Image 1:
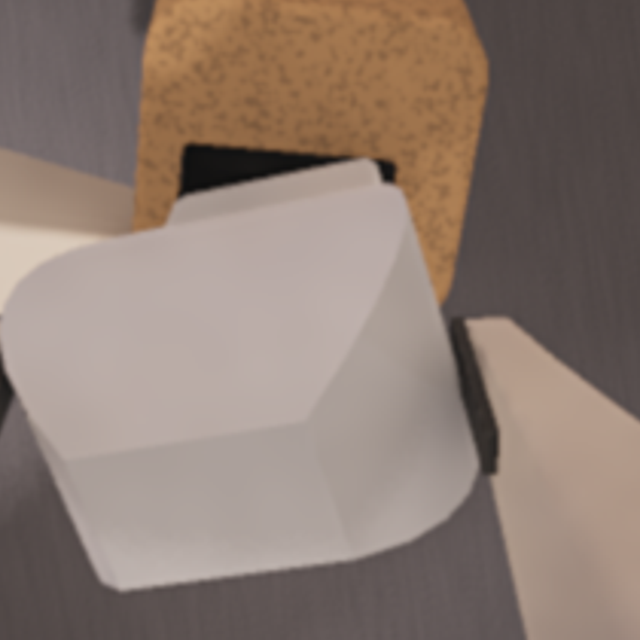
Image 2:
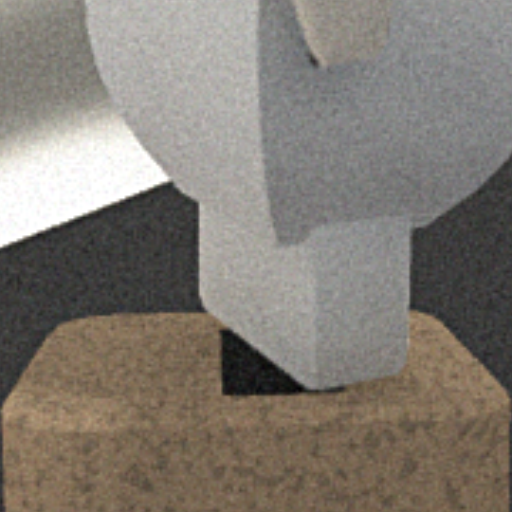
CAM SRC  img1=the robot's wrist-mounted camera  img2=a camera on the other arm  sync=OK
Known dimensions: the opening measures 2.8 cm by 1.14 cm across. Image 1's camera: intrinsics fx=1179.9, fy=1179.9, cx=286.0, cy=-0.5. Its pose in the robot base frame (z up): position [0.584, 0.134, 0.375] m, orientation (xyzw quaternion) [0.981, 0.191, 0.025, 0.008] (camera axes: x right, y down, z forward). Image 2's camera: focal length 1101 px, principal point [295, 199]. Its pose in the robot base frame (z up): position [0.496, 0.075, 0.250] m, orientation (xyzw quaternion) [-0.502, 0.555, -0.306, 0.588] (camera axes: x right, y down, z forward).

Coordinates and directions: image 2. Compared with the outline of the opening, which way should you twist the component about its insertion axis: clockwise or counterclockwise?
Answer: Twist it clockwise.

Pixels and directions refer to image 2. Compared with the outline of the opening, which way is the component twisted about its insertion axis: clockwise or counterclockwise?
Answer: It's twisted counterclockwise.

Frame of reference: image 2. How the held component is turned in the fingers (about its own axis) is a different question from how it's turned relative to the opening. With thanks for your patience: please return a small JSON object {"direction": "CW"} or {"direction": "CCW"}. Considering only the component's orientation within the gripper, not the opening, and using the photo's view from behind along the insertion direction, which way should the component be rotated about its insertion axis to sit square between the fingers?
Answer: {"direction": "CW"}

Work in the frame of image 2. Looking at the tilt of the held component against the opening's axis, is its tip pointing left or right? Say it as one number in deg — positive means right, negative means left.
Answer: -1

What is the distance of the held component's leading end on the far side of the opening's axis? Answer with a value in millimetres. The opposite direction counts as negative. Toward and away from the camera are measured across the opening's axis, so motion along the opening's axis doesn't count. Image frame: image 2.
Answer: 0.2

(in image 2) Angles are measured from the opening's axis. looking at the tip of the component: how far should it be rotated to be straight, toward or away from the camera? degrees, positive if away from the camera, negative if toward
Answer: -8°

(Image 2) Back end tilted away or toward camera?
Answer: toward
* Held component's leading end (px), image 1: [284, 210]
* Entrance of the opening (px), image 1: [286, 189]
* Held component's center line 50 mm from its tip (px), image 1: [211, 497]
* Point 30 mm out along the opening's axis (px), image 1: [288, 333]
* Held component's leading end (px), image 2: [295, 336]
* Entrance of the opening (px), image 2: [276, 356]
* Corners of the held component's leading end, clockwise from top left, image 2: [201, 306], [281, 293], [404, 372], [311, 391]
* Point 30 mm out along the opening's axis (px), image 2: [273, 62]
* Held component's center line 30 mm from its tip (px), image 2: [297, 43]
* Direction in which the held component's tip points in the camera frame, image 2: [-0.01, 0.97, 0.24]
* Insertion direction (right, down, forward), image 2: [0.01, 0.99, 0.11]
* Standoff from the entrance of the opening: 2.0 mm
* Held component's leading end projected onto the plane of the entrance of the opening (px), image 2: [295, 356]
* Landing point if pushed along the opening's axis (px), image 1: [284, 202]

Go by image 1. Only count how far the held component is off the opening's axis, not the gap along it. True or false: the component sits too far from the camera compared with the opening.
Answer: True
